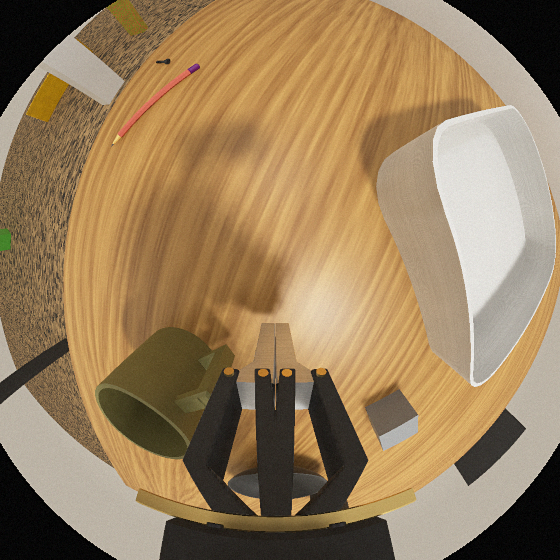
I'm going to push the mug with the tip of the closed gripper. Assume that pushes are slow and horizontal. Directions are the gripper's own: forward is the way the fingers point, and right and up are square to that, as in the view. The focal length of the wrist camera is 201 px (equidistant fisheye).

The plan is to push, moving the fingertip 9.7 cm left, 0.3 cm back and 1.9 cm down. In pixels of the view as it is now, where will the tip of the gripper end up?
(150, 350)

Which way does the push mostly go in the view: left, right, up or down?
left

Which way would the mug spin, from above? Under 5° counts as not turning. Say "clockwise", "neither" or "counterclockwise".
counterclockwise
